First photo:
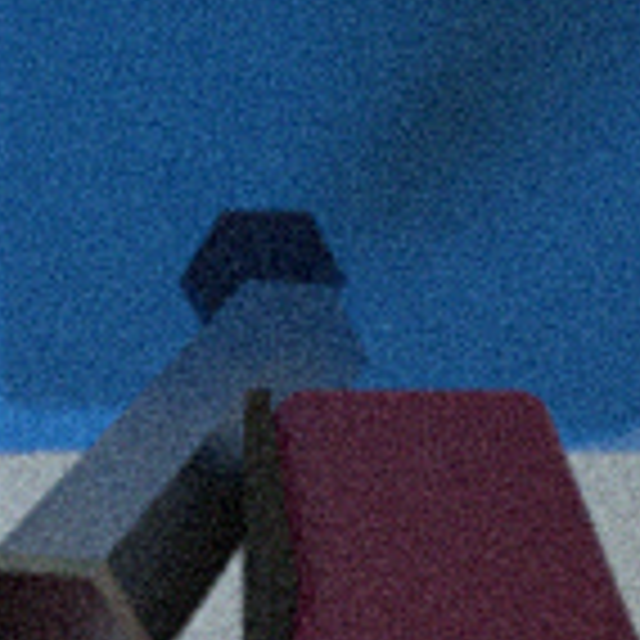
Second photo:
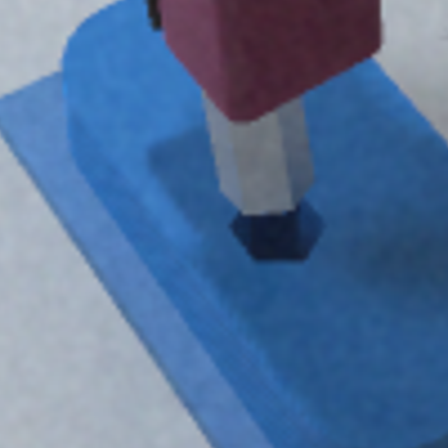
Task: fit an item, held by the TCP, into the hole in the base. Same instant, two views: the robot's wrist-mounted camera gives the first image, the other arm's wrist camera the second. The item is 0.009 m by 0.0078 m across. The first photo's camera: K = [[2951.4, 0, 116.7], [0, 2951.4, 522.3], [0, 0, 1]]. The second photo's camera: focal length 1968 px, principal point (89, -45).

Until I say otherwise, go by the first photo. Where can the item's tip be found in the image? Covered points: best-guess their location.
(289, 351)

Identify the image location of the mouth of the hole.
(263, 283)

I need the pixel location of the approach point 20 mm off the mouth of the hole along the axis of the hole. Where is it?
(294, 380)

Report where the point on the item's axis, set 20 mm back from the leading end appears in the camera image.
(205, 455)

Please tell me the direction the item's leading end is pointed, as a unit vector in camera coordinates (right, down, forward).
[0.25, -0.30, 0.92]

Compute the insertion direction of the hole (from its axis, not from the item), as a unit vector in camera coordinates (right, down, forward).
[-0.03, -0.32, 0.95]

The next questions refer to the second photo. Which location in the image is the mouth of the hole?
(277, 226)

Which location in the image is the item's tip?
(268, 190)

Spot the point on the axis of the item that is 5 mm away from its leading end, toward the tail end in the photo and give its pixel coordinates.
(261, 149)

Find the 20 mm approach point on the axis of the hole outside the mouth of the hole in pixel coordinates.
(280, 100)

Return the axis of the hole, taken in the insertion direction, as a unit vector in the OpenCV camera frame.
[0.06, 0.67, 0.74]

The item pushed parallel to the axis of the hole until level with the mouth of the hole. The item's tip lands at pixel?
(267, 239)

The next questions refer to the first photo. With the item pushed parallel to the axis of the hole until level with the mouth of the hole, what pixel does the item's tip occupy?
(276, 312)

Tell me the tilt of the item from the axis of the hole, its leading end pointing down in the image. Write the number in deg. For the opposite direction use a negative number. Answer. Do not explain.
0

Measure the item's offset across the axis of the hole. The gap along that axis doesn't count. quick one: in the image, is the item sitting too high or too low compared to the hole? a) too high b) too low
b

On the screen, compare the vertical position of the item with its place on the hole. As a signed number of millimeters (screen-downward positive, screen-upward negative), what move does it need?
-2 mm

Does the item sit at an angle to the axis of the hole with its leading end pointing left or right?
Right

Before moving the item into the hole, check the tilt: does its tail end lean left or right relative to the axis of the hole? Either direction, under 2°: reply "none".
Left

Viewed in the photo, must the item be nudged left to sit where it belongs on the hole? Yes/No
Yes

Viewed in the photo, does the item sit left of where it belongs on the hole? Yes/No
No
